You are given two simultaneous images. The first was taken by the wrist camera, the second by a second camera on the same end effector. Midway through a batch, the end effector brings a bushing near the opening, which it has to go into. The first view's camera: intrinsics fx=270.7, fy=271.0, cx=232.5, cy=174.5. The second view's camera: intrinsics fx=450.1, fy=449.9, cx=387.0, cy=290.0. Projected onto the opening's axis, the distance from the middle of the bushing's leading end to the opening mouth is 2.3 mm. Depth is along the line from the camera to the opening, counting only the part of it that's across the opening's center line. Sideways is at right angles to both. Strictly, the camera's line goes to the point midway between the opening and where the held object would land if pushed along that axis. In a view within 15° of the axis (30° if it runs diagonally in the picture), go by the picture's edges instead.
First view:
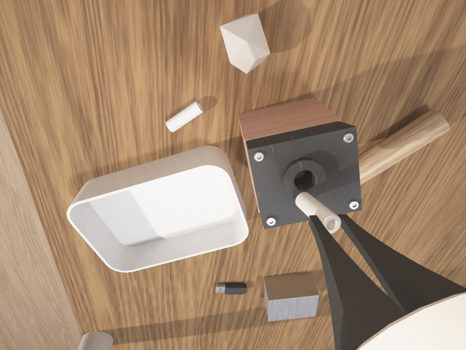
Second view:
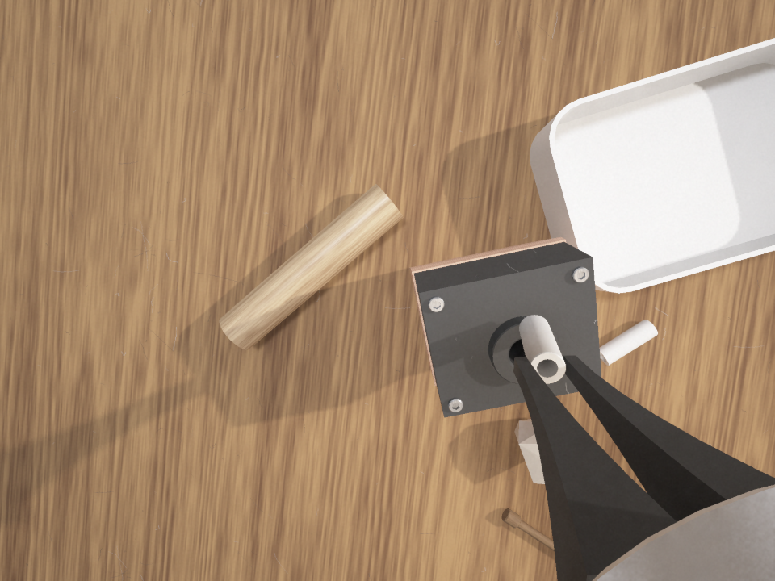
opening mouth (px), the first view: (305, 180)
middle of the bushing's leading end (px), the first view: (303, 200)
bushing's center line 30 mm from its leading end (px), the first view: (330, 223)
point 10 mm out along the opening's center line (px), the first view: (310, 186)
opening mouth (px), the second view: (526, 354)
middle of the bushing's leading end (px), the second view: (534, 328)
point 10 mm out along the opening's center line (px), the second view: (535, 366)
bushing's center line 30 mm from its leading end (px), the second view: (546, 366)
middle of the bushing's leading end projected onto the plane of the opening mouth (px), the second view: (532, 326)
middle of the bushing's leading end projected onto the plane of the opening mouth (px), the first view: (302, 198)
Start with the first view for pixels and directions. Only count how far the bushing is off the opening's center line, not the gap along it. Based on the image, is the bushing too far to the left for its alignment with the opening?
Yes
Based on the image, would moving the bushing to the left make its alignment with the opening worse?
Yes
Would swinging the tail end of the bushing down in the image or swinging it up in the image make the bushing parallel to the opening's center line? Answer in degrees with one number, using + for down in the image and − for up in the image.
-0.2
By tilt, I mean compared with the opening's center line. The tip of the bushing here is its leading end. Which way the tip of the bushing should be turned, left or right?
It should be turned to the right.
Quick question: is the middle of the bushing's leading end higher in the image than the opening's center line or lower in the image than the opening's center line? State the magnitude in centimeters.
lower, 1.2 cm
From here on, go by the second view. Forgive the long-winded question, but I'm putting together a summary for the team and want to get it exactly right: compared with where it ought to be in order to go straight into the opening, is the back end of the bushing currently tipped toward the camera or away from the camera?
Toward
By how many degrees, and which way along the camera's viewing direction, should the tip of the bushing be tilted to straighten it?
7.2° toward the camera
